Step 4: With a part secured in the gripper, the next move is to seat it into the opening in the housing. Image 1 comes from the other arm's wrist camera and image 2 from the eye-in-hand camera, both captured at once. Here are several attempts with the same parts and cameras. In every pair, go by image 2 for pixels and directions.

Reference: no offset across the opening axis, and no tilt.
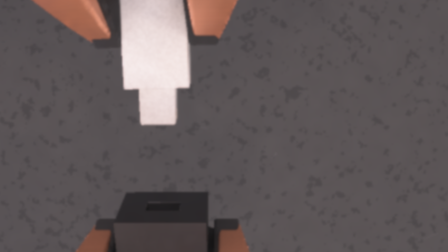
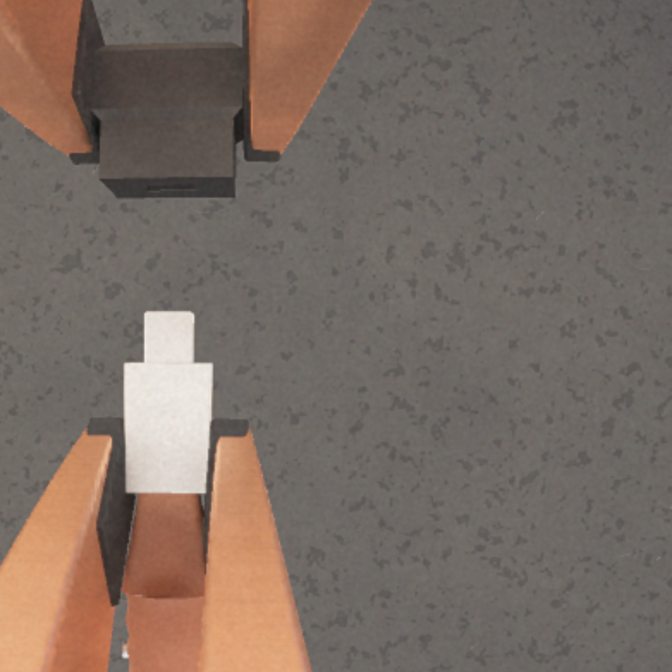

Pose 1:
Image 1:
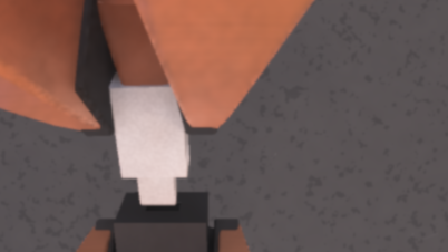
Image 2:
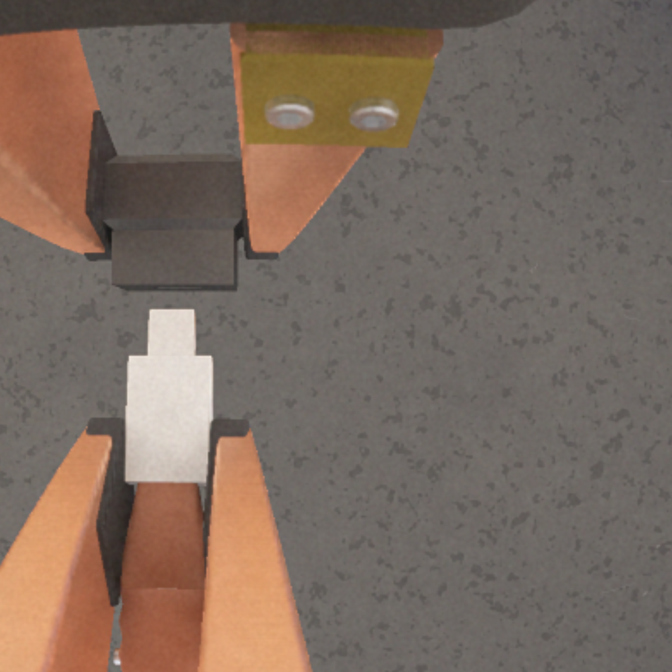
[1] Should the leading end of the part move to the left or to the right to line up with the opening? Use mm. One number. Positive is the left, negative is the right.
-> -0.8
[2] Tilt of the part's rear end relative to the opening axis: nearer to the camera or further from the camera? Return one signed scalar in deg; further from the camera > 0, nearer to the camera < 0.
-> -15
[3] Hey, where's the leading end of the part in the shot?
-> x=173, y=313
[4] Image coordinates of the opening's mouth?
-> x=177, y=287
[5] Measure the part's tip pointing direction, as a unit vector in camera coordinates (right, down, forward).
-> [0.01, -0.99, 0.14]

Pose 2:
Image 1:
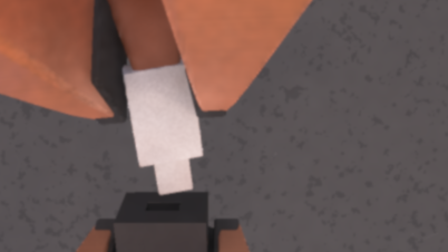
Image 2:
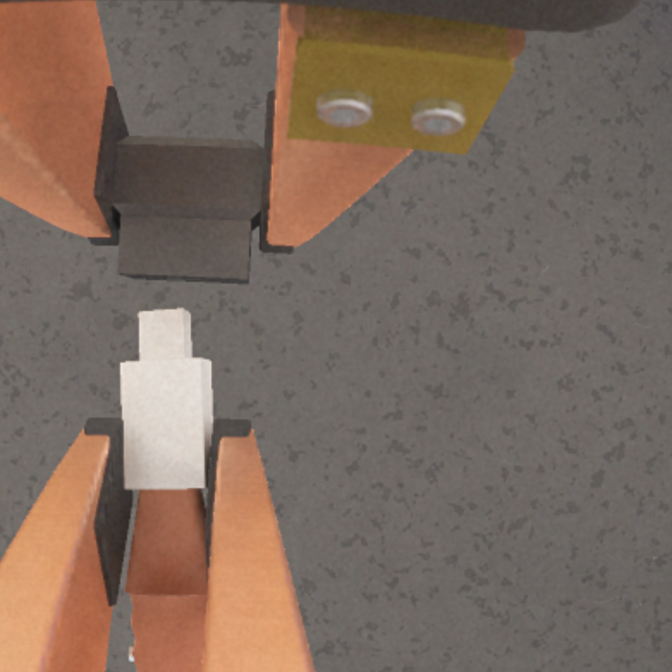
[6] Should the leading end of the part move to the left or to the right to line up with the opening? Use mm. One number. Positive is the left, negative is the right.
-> -3.6
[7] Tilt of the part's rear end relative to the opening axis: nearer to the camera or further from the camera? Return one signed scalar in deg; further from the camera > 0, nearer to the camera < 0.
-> -8
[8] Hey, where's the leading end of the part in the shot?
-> x=164, y=311
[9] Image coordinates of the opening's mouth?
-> x=186, y=279
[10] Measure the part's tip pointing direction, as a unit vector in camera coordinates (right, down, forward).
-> [-0.03, -1.00, -0.02]

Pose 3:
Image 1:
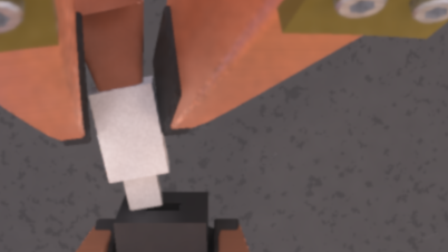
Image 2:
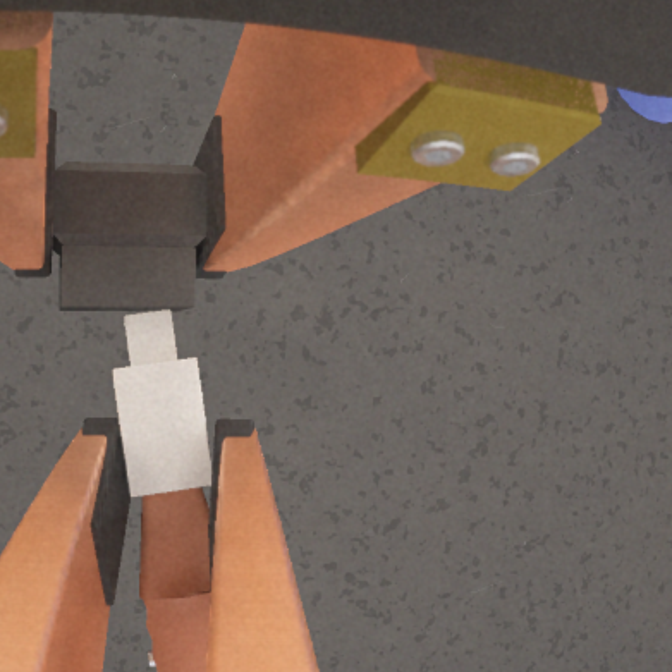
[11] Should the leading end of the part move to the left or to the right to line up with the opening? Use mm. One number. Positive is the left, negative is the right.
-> 4.2
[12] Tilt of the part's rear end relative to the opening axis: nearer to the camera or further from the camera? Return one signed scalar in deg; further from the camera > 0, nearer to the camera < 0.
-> -3
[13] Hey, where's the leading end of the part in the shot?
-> x=146, y=313
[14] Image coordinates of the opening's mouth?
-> x=123, y=309
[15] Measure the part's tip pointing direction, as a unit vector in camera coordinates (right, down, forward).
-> [-0.13, -0.99, -0.09]
